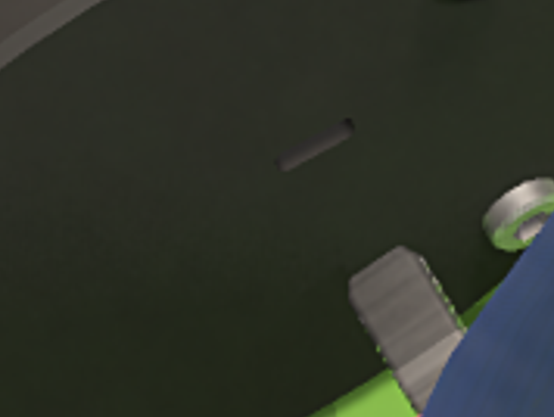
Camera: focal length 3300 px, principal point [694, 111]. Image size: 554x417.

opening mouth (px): [315, 145]
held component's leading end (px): [378, 266]
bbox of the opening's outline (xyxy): [275, 119, 355, 170]
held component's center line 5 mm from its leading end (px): [413, 324]
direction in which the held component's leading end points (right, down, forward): [-0.51, -0.76, 0.41]
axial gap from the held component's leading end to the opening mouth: 8.2 mm
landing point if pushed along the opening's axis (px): [320, 174]

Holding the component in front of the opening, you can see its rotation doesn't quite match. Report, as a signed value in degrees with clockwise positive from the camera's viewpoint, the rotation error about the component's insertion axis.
-14.1 degrees

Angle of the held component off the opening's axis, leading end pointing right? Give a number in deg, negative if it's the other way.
0.7

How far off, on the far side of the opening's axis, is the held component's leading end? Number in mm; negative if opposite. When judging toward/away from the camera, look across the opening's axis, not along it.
4.1

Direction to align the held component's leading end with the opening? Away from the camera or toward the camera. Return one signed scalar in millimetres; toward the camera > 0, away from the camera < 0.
4.1
